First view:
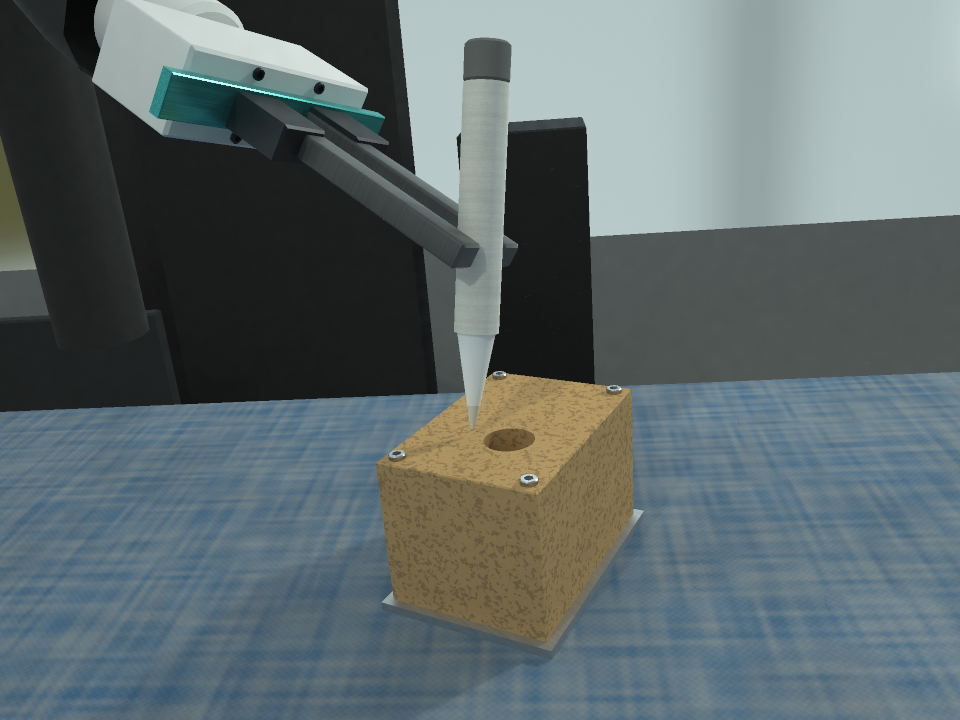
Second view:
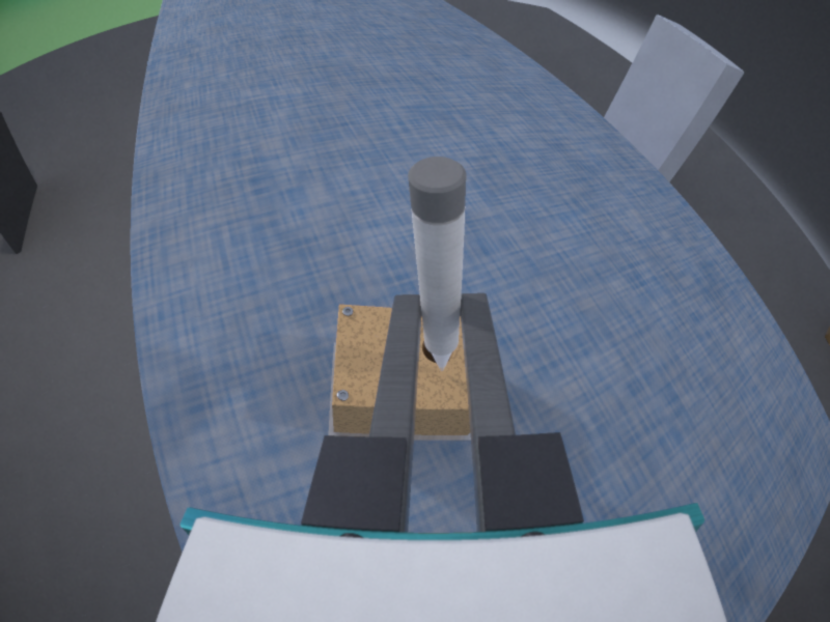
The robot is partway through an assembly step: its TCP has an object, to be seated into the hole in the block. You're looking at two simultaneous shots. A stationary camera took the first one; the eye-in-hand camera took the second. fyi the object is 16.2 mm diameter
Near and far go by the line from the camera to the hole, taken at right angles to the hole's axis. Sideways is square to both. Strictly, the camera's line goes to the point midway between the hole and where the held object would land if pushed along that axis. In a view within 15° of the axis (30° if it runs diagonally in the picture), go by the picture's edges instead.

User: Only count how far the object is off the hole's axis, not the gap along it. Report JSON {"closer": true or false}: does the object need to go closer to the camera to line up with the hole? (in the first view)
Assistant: {"closer": true}
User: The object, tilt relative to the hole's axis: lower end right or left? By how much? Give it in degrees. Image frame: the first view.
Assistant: left, 7°
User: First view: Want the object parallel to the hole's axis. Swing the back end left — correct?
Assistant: yes
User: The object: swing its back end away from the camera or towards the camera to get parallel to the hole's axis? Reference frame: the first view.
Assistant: towards
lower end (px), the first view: (472, 428)
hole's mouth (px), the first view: (509, 439)
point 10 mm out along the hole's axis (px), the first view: (507, 414)
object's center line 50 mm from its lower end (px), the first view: (478, 291)
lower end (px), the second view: (441, 369)
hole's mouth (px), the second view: (437, 348)
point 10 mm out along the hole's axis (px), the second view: (441, 340)
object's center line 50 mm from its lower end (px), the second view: (441, 325)
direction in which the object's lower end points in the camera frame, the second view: [0.07, 0.53, 0.85]
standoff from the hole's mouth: 3 mm
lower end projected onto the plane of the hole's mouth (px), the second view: (440, 371)
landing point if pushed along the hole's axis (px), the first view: (473, 434)
